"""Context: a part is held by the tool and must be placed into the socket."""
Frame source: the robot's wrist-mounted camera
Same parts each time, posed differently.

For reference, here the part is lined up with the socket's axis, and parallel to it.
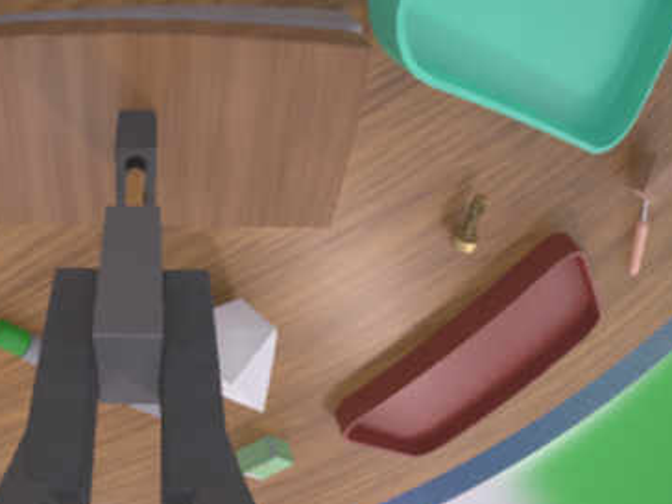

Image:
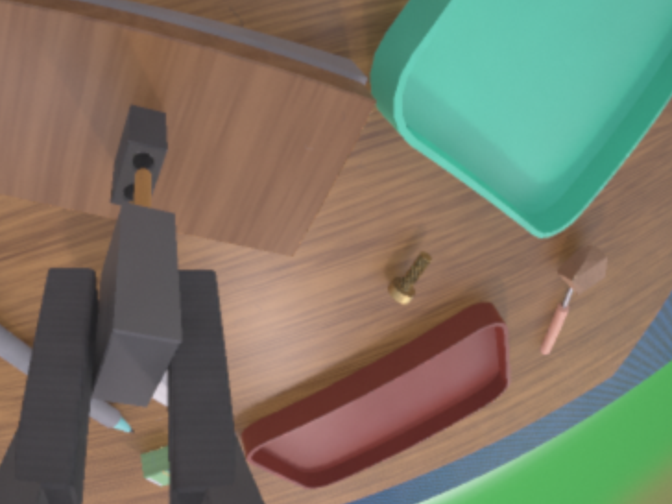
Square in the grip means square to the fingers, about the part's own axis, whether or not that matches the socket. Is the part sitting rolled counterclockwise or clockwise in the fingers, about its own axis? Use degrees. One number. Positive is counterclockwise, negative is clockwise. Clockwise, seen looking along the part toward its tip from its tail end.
-14

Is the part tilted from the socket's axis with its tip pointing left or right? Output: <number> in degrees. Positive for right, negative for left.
0

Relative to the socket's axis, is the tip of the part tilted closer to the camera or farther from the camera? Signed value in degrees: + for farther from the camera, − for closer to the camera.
0
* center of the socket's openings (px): (137,178)

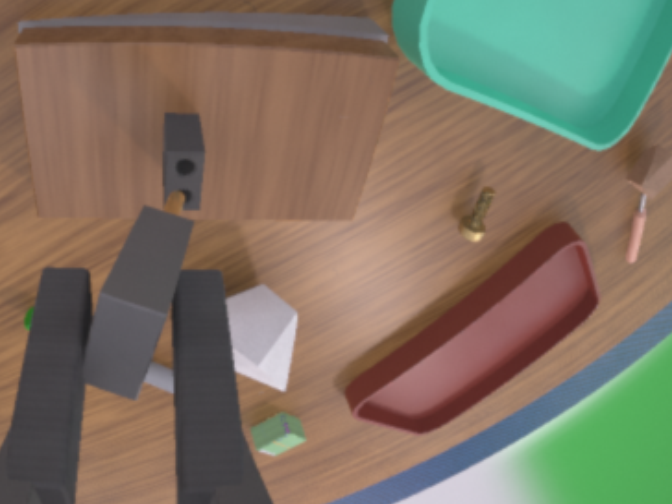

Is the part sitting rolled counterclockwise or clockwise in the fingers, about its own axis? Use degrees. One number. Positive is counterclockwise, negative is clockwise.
-13

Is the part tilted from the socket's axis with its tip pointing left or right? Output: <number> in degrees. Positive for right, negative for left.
10

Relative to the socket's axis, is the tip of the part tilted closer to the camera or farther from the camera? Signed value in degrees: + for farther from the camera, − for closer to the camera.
16
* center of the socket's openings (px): (183,183)

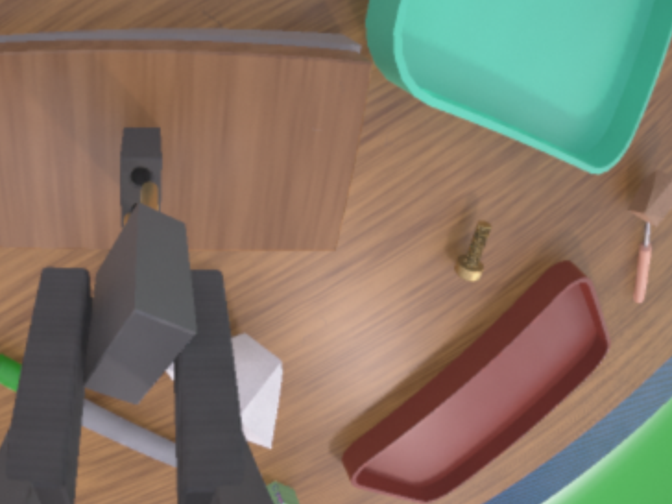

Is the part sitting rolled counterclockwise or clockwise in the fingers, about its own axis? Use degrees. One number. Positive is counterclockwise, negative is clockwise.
-27

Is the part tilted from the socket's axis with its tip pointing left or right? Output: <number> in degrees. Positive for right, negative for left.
0

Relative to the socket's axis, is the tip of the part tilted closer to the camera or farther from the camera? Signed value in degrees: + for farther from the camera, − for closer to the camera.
0
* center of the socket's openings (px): (140,195)

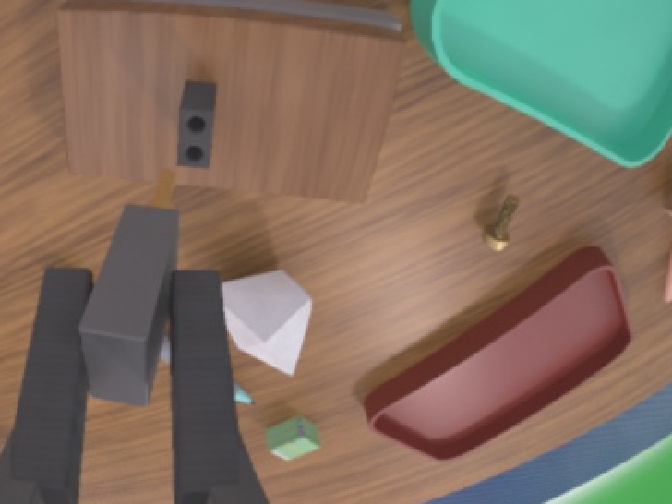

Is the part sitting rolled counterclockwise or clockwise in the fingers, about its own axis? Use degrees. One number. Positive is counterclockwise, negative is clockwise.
1

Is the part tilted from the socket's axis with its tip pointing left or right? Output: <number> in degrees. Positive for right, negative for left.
3

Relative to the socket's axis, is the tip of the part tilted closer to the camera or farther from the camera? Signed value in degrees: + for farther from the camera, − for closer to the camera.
-1
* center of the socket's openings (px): (194,140)

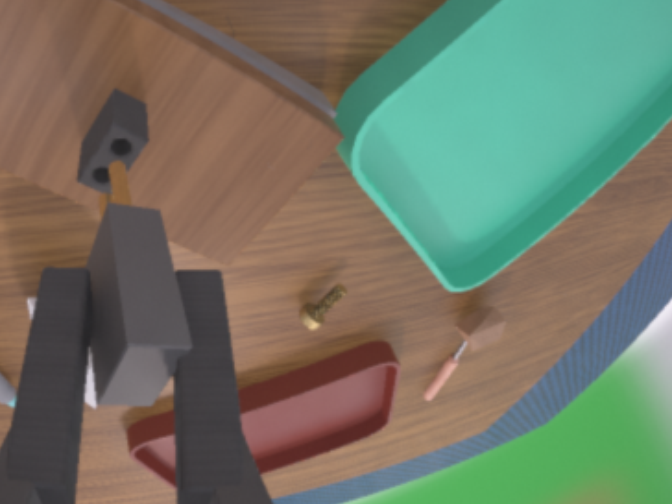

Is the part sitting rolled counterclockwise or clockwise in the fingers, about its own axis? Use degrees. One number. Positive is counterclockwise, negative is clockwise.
-17

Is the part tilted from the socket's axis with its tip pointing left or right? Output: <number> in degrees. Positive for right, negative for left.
-7

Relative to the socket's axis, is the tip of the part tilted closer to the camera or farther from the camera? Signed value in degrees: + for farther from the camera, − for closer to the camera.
-3
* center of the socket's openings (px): (111,162)
